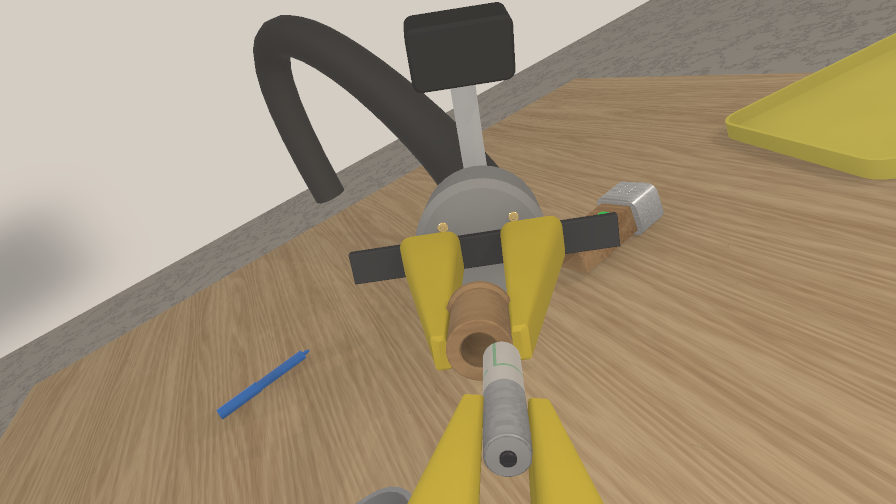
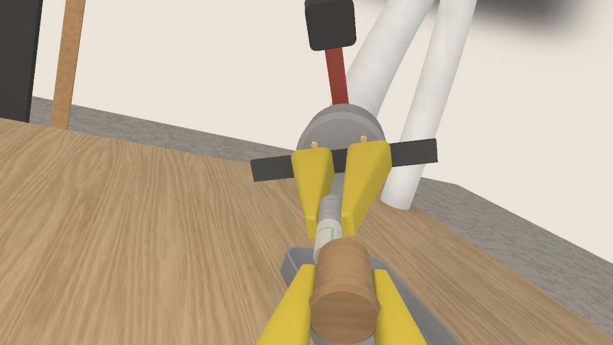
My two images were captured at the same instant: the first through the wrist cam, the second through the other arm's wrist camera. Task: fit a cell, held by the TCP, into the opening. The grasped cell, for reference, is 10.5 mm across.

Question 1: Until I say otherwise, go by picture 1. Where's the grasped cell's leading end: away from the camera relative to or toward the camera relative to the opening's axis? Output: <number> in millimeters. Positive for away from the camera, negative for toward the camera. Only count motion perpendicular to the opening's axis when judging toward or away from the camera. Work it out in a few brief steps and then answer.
Picture 1: tip at [501, 357], opening at [479, 351]
Picture 2: tip at [327, 258], opening at [343, 260]
Let g be the gap along the axis, d the offset away from picture 1's camera, and s the offset to the right in picture 1
s ≈ 6.2 mm
In picture 1 it looks 1.8 mm out along the axis: 0.45 g + 0.89 d - 0.04 s = 1.8
In picture 2 it looks 0.7 mm out along the axis: 0.58 g - 0.82 d - 0.06 s = 0.7
Solving: g = 3.0 mm, d = 0.8 mm
Answer: +0.8
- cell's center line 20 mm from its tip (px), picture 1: [504, 395]
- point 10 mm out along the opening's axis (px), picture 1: [479, 367]
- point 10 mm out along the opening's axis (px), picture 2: [343, 245]
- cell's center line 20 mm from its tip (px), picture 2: [329, 230]
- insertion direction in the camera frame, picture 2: [-0.09, 0.38, -0.92]
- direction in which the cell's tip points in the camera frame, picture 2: [-0.09, 0.38, -0.92]
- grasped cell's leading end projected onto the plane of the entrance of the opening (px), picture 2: [326, 262]
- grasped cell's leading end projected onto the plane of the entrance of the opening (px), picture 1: [501, 353]
